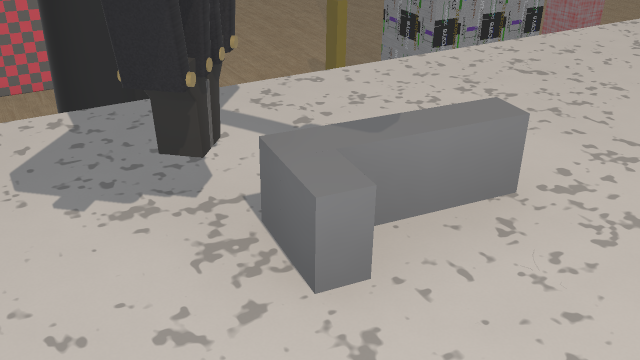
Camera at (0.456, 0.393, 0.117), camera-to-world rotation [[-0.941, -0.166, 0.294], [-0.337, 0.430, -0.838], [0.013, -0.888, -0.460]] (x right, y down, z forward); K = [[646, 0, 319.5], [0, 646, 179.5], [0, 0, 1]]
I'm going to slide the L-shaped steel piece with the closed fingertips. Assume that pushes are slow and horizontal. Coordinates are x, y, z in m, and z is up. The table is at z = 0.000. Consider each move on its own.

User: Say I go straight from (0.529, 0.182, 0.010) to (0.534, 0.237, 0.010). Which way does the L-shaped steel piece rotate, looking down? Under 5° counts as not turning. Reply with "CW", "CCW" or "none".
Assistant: CCW

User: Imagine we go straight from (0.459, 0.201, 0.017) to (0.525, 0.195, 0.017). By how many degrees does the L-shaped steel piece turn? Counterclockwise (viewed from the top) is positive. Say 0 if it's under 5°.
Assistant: 52

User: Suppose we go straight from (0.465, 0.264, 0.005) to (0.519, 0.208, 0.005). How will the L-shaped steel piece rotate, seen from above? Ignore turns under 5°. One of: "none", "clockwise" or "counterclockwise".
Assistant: clockwise

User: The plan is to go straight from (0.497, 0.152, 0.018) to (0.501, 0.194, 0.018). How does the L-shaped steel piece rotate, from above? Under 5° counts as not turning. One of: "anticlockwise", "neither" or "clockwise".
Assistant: clockwise

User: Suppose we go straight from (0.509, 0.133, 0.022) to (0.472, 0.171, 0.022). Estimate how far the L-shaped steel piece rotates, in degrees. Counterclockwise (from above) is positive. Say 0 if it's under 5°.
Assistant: -24

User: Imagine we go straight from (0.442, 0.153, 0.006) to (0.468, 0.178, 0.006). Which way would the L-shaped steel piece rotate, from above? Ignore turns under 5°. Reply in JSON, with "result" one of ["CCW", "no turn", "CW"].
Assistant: {"result": "no turn"}

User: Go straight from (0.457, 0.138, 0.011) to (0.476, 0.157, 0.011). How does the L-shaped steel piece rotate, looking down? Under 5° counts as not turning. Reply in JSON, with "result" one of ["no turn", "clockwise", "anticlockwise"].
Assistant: {"result": "no turn"}
